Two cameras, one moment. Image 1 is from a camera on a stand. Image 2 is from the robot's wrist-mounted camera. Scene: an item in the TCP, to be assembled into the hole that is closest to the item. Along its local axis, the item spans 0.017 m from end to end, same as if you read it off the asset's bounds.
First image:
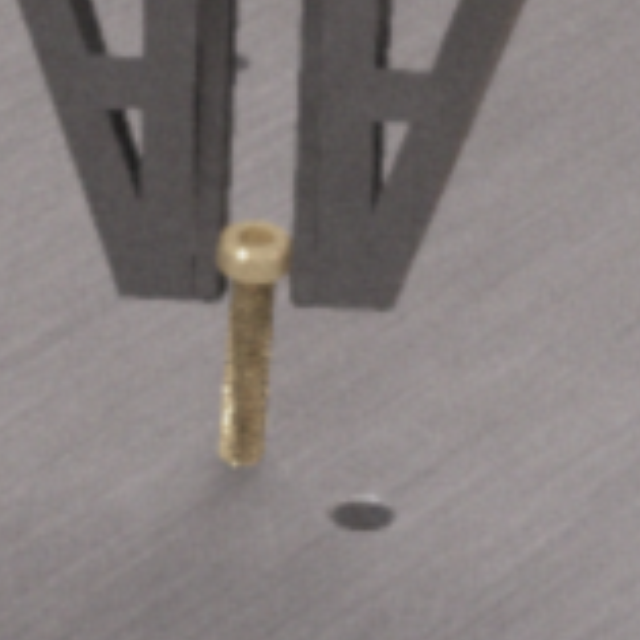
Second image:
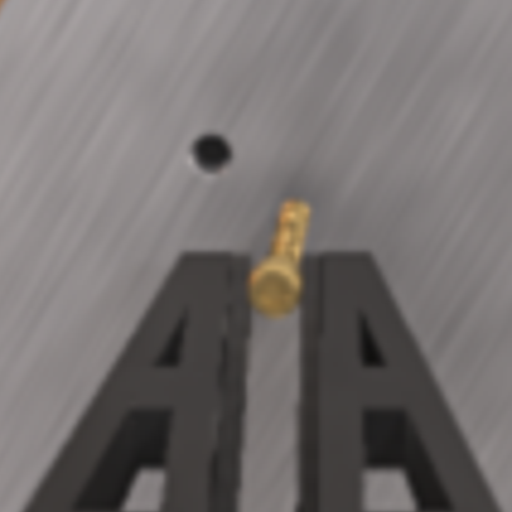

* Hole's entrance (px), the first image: (362, 513)
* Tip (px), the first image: (241, 454)
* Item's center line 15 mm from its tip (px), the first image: (254, 259)
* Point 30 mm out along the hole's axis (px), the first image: (376, 93)
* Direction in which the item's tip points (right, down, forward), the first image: [-0.10, 0.79, 0.60]
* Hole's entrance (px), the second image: (211, 154)
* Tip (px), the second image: (295, 213)
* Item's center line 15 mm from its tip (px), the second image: (276, 284)
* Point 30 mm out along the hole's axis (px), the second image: (157, 324)
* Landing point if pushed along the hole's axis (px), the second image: (295, 212)
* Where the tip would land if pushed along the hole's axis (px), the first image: (241, 457)
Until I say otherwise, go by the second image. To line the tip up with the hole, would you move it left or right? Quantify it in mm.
Left, 10 mm
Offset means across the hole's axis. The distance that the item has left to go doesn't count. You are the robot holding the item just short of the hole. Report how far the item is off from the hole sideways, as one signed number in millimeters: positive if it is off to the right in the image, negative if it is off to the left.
+10 mm
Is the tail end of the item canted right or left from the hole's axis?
Left
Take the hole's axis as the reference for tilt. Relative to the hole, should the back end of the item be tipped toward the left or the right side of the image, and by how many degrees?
Toward the right side, 4 degrees
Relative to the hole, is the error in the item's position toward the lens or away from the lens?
Away from the lens
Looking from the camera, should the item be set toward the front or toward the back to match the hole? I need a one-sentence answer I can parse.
It should be set toward the front.
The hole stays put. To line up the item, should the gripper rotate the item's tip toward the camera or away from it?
Rotate the tip 3° toward the camera.
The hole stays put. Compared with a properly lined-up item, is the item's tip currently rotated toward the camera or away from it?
The tip is rotated 3° away from the camera.
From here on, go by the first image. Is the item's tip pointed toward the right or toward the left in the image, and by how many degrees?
Toward the left, 3°
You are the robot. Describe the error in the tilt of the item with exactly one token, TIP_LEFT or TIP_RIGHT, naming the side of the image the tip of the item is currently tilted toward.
TIP_LEFT
